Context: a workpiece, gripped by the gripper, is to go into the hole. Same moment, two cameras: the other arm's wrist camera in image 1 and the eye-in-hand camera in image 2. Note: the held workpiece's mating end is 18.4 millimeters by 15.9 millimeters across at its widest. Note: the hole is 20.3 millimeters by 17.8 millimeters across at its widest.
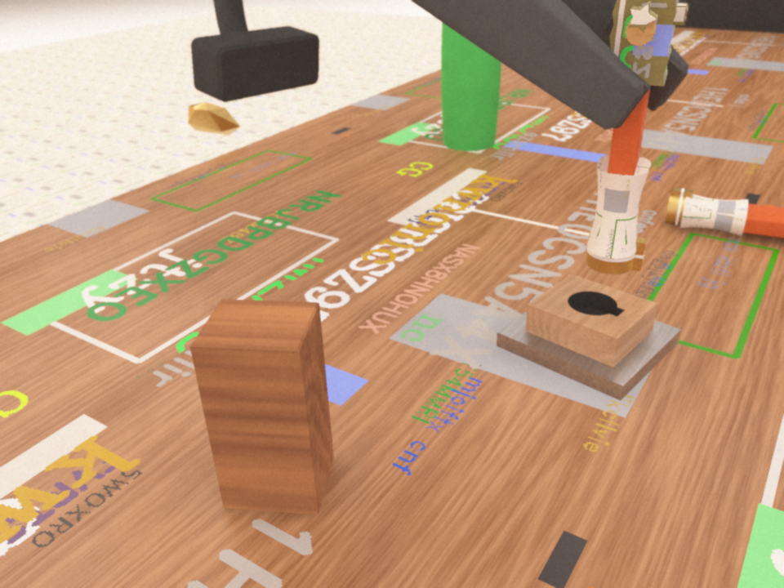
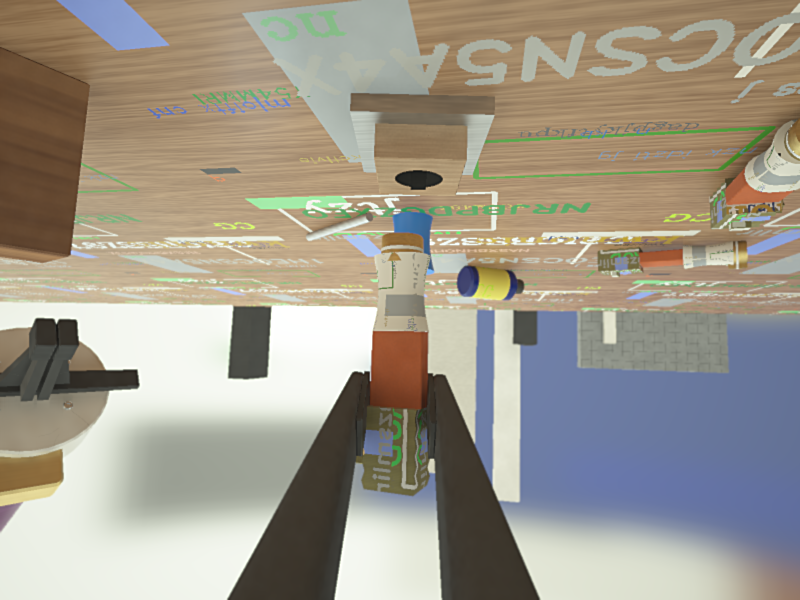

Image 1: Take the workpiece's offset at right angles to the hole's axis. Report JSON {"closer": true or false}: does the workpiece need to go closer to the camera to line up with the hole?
{"closer": false}

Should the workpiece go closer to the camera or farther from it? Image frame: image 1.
Farther

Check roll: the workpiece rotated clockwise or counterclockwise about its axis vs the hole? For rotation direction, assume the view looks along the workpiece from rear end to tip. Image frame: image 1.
Counterclockwise

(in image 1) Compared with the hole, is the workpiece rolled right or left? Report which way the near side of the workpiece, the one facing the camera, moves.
Right

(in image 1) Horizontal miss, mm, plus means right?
3.9 mm
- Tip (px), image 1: x=609, y=264
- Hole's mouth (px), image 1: x=592, y=303
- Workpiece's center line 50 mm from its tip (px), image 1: x=630, y=119
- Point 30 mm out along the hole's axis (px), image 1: x=602, y=228
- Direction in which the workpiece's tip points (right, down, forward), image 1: [0.02, 0.87, 0.49]
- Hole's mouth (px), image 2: x=418, y=179
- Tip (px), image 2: x=402, y=237
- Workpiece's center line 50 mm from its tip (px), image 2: x=399, y=370
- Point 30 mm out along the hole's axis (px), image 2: x=416, y=259
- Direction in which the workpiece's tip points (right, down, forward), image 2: [0.03, -0.99, 0.11]
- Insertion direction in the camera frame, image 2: [0.03, -0.99, 0.11]
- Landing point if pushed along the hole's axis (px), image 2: x=404, y=185
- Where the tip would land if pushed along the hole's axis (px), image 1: x=602, y=315

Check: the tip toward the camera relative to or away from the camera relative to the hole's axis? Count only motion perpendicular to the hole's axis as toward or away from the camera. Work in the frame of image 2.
Away

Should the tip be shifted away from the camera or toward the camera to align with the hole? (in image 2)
Toward
